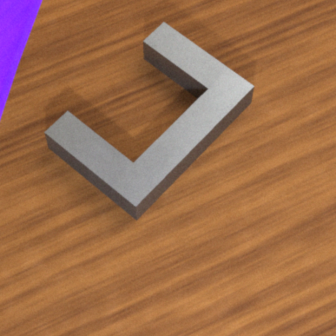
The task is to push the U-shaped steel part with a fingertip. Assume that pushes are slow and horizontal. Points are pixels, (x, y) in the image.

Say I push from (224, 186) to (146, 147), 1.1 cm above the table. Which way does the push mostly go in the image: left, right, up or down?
left

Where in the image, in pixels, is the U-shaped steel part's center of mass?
(161, 125)

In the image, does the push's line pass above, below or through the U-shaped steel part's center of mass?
Below it

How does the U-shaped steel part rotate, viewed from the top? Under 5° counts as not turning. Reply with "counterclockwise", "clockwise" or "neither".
clockwise
